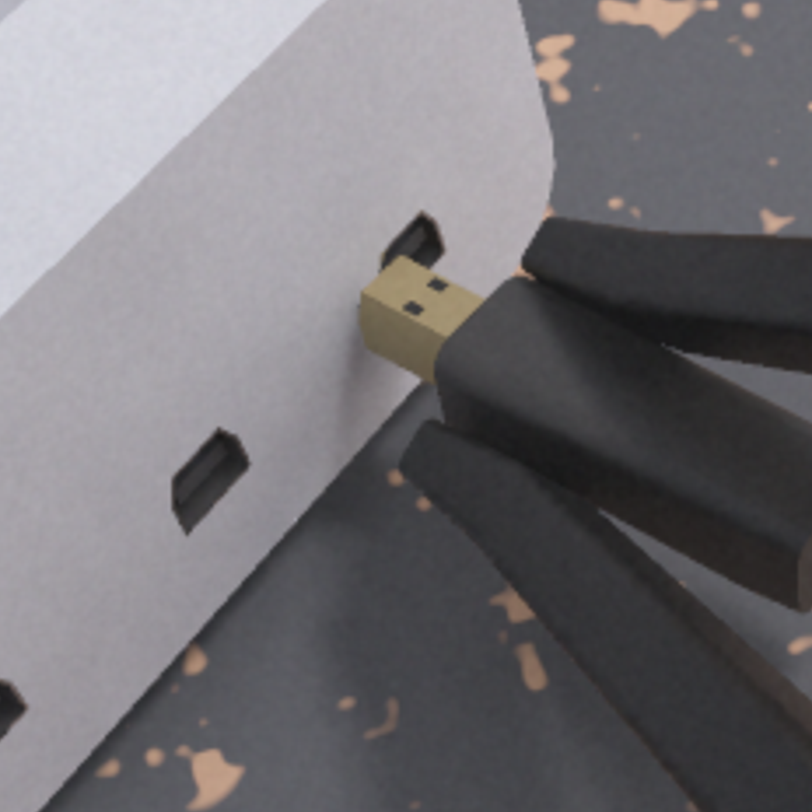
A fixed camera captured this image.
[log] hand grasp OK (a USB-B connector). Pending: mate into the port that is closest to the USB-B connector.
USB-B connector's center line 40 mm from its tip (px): [722, 475]
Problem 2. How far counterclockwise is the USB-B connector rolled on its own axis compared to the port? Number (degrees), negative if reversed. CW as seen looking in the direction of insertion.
-5
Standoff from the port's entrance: 0 mm
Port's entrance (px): [409, 257]
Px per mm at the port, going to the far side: 5.3
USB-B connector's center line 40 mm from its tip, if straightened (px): [724, 473]
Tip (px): [385, 296]
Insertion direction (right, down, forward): [-0.86, -0.40, 0.31]
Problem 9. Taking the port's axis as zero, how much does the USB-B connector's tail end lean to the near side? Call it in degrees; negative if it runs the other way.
0
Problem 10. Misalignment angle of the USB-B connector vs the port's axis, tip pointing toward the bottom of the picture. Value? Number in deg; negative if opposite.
0
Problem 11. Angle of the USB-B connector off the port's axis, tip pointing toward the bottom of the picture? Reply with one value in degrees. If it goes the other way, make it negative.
0
